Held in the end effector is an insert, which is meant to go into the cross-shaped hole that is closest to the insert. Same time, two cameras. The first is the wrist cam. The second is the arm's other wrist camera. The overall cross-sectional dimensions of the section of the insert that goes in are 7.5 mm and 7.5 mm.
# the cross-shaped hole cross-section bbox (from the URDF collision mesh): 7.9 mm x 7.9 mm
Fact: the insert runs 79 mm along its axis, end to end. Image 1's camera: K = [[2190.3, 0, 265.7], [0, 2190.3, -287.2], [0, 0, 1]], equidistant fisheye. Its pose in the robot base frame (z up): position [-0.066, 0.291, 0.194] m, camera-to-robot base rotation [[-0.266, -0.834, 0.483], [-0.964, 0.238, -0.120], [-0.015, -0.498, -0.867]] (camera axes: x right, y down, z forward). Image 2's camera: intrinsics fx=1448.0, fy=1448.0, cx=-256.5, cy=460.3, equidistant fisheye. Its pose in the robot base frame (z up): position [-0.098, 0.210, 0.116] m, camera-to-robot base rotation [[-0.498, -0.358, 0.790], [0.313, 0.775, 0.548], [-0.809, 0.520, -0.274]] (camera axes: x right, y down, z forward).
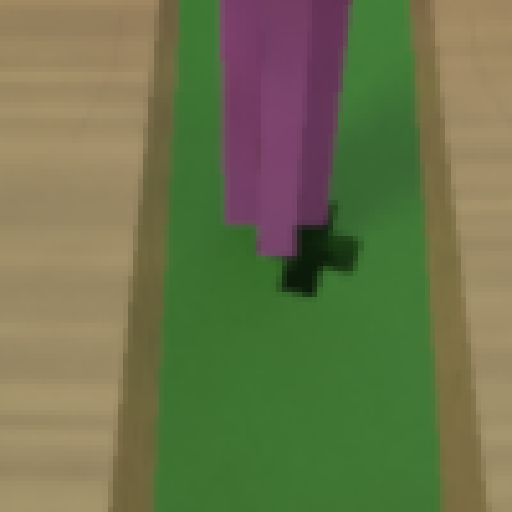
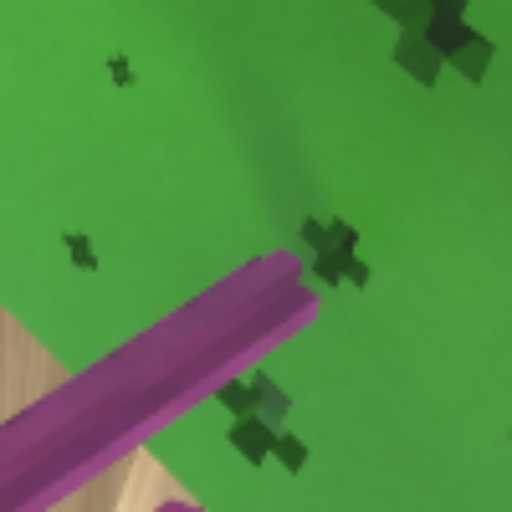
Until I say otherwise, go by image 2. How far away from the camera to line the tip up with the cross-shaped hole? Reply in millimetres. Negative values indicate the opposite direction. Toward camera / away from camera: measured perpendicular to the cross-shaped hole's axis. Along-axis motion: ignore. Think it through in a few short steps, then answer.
Image 2: tip at [287, 286], cross-shaped hole at [334, 252]
Image 1: tip at [275, 208], cross-shaped hole at [307, 246]
Let g be the gap along the axis, d the offset away from image 2's camera, and s the offset downward in image 2
s ≈ -0.1 mm
In image 2 it looks 5.3 mm out along the axis: 0.77 g + 0.64 d = 5.3
In image 1 it looks -2.5 mm across the axis (right is positive): -0.85 d - 0.52 s = -2.5
Solving: g = 4.4 mm, d = 3.0 mm
So: -3.0

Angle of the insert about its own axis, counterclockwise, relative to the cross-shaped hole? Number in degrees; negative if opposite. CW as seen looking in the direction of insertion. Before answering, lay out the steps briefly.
Across its tip, its midline runs from [256, 265] to [318, 307]
Matched to the cross-shaped hole, that would run from [258, 259] to [316, 313]
So it's rolled about 13° counterclockwise
So: 13

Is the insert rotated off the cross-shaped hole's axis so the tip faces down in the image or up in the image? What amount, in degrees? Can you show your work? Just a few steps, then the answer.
Tip at [287, 286]
30 mm back along its center line: [44, 452]
If it were straight, that would be at [46, 461]
The difference has a component of 8.1 px up in the image
At about 12.48 px/mm, that's 8.1 / 12.48 = 0.6 mm
Its rear end leans asin(0.6 / 30) = 1° that way, so its tip points down in the image
So: 1° down
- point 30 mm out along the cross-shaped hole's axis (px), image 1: [309, 118]
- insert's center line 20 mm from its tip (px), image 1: [279, 119]
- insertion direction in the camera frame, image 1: [0.01, 0.50, 0.87]
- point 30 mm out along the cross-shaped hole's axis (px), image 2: [101, 423]
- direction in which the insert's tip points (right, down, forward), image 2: [0.82, -0.50, 0.29]
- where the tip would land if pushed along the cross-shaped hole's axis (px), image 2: [317, 263]
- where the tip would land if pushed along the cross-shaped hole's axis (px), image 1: [275, 225]

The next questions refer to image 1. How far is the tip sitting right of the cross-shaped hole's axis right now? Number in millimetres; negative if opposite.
-2.4

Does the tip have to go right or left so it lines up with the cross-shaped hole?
right
